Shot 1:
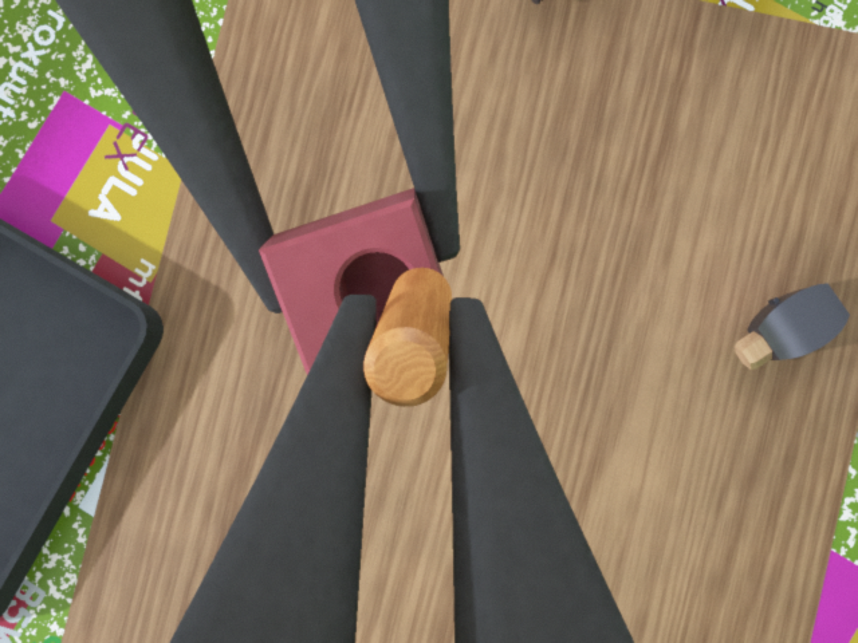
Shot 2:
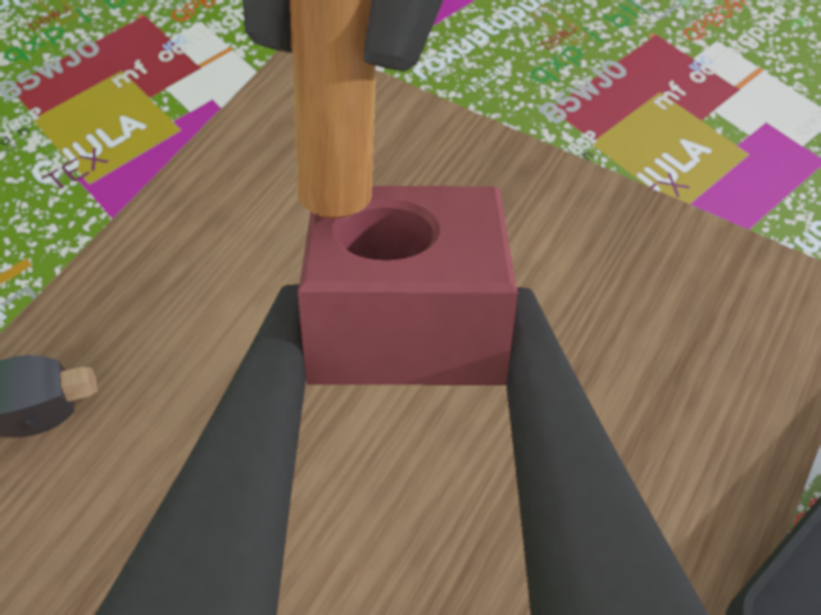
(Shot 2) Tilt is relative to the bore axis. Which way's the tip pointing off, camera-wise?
Away from the camera.
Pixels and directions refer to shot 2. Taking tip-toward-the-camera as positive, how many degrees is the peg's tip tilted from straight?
-2 degrees
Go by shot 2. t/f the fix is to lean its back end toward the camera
false
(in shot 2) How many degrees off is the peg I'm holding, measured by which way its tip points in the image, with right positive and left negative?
-3°
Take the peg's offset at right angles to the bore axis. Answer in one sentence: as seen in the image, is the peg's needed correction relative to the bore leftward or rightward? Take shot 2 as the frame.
Its needed correction is rightward.
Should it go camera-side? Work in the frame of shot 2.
Yes.
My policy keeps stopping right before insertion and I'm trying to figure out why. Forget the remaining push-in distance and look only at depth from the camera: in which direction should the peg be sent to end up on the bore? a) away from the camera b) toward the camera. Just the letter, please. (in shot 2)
b
